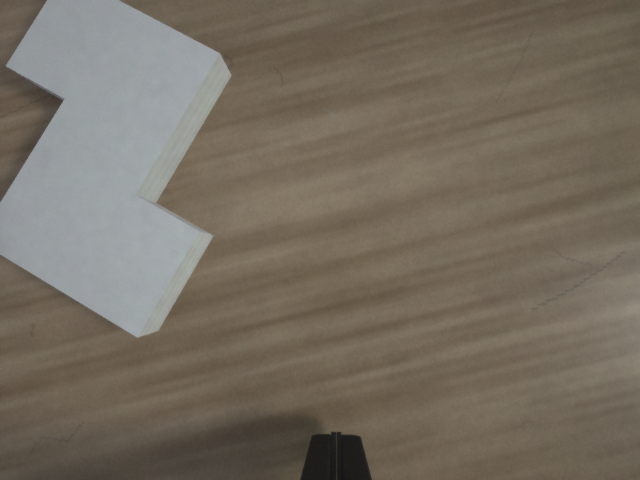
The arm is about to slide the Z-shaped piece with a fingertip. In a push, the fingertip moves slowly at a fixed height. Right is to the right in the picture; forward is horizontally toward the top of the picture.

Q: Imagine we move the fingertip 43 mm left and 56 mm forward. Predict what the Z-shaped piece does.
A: It slides along with almost no turn.

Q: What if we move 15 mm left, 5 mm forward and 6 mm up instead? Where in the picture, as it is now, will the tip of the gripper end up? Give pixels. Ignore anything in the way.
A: [270, 435]
